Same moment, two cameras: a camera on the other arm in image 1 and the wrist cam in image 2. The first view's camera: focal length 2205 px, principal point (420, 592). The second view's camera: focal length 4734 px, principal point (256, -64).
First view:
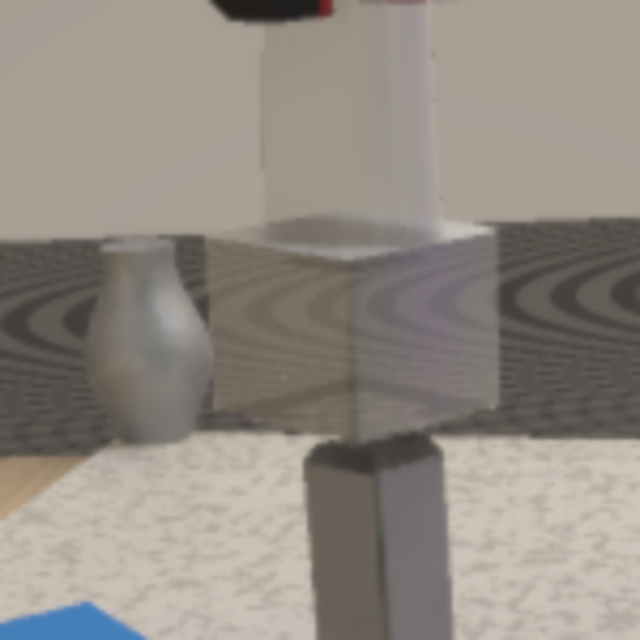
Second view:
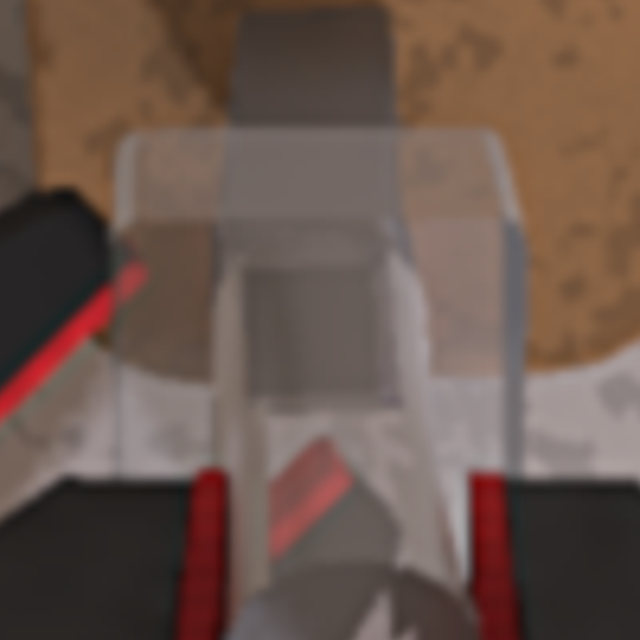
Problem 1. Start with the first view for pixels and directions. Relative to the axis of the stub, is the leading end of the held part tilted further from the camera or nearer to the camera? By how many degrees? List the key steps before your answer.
If it were straight, the held part would be seen about 75° from end-on
It's seen about 76° from end-on
Its rear end leans 76 - 75 = 1° further from the camera, so its leading end points nearer to the camera
Answer: Nearer, 1°
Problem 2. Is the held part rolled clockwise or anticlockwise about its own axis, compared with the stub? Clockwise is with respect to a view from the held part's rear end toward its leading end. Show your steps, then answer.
Across its leading end, its midline runs from (278, 429) to (429, 389)
Matched to the stub, that would run from (281, 430) to (426, 388)
So it's rolled about 2° clockwise
Answer: Clockwise
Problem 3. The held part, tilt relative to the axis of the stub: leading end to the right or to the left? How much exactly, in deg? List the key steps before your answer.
Leading end at (356, 408)
20 mm back along its center line: (348, 133)
If it were straight, that would be at (336, 134)
The difference has a component of 12.1 px to the right
At about 14.17 px/mm, that's 12.1 / 14.17 = 0.9 mm
Its rear end leans asin(0.9 / 20) = 3° that way, so its leading end points to the left
Answer: Left, 3°
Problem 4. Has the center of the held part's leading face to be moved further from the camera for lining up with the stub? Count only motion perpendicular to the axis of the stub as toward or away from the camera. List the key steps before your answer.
The first view: leading end at (356, 408), stub at (371, 439)
The second view: leading end at (310, 312), stub at (311, 330)
Let g be the gap along the axis, d the offset away from the first view's camera, and s the offset to the right in the first view
s ≈ -1.0 mm
In the first view it looks 2.3 mm out along the axis: 0.96 g + 0.27 d = 2.3
In the second view it looks -0.7 mm out along the axis: 0.28 g - 0.72 d + 0.64 s = -0.7
Solving: g = 2.1 mm, d = 0.9 mm
Answer: No
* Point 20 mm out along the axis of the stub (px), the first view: (352, 166)
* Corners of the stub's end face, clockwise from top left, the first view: (312, 444), (369, 424), (430, 435), (374, 455)
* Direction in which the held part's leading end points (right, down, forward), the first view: [0.02, 0.94, 0.33]
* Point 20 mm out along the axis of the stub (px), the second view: (306, 485)
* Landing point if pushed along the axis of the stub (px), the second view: (310, 297)
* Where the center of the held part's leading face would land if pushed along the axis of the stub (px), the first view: (358, 436)
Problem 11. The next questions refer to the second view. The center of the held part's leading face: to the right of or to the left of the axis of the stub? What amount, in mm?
Left, 0.1 mm
